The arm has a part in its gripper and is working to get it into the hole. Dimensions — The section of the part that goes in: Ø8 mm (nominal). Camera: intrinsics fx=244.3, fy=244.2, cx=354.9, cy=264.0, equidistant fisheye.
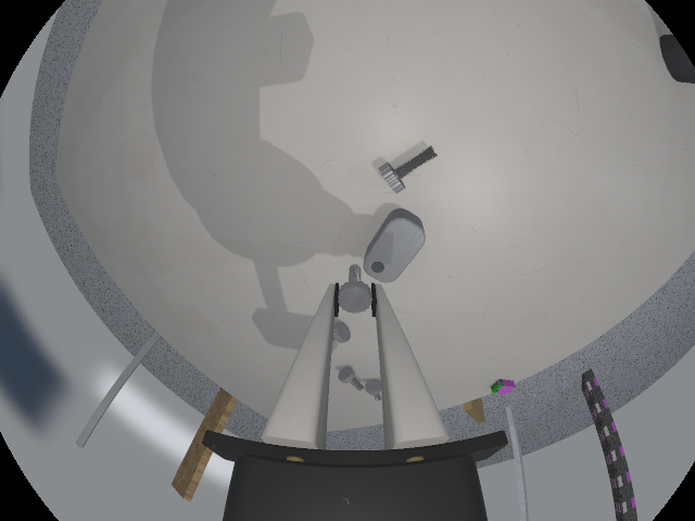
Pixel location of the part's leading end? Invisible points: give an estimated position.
(355, 269)
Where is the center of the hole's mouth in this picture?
(377, 267)
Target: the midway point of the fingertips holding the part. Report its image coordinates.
(355, 290)
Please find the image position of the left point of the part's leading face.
(349, 268)
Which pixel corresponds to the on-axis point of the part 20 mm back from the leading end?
(354, 286)
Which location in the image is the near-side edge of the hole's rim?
(379, 261)
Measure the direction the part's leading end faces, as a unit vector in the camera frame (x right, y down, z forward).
[0.00, -0.51, 0.86]
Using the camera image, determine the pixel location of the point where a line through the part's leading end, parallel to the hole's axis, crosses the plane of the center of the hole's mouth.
(355, 268)
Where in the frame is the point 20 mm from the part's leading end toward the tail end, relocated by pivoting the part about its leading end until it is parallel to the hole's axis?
(349, 286)
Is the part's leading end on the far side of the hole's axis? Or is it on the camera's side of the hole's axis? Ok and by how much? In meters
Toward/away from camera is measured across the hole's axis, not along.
0.0048 m to the far side
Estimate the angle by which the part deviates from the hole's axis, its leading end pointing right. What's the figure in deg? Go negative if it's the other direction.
-9
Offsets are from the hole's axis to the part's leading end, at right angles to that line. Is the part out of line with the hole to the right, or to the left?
left
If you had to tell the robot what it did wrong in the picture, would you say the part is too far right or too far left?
I'd say it's too far left.
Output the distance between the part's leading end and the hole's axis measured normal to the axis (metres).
0.0151
